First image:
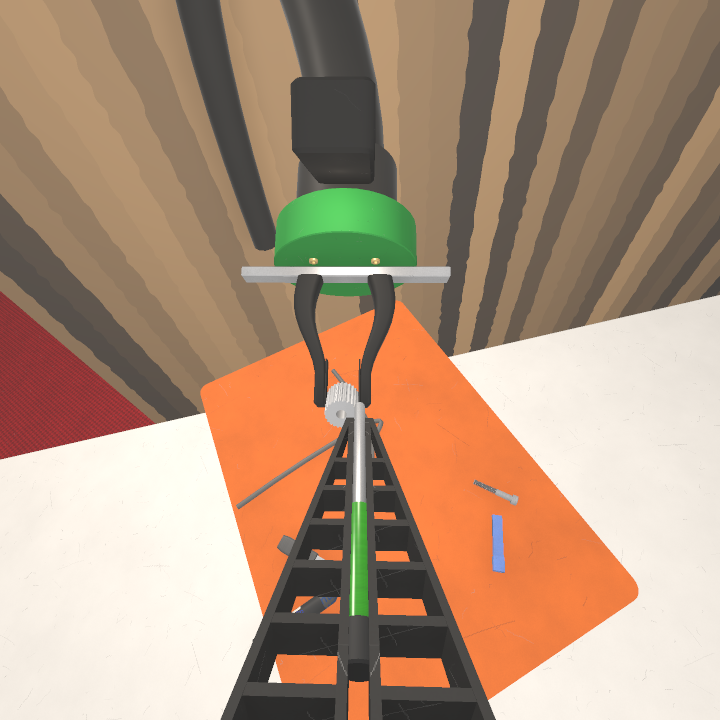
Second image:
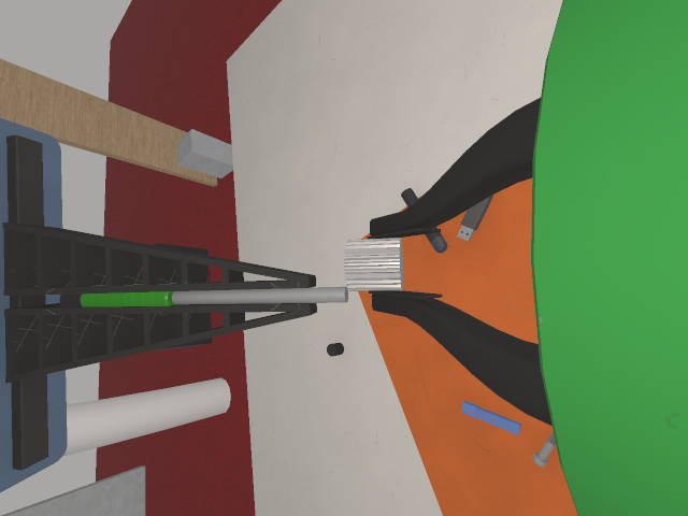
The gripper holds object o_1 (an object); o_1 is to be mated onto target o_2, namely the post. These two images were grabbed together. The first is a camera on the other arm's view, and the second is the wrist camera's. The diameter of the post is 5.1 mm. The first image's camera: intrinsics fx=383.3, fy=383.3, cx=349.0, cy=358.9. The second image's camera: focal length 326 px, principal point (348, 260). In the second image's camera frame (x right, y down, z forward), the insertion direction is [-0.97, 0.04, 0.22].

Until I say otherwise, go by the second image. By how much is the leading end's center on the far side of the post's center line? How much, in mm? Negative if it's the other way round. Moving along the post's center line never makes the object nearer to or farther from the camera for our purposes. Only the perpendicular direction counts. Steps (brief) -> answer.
The second image: leading end at (349, 265), post at (346, 294)
The first image: leading end at (341, 414), post at (359, 406)
Let g be the gap along the axis, d the offset away from the second image's camera, and s the offset downward in the second image
s ≈ -9.5 mm
In the second image it looks 1.3 mm out along the axis: 0.97 g + 0.23 d + 0.01 s = 1.3
In the first image it looks -4.1 mm out along the axis: 0.58 g - 0.81 d + 0.03 s = -4.1
Solving: g = 0.3 mm, d = 4.9 mm
Answer: 4.9
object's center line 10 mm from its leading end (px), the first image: (342, 403)
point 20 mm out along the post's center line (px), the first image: (359, 384)
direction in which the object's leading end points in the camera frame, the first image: [-0.04, 0.48, -0.88]
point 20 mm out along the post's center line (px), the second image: (410, 293)
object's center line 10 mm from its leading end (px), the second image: (379, 264)
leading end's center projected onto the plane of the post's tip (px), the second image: (349, 265)
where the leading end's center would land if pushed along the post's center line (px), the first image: (341, 414)
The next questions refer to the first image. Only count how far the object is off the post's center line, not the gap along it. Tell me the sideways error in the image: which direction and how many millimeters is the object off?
Left, 9.1 mm
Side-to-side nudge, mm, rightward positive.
9.1 mm
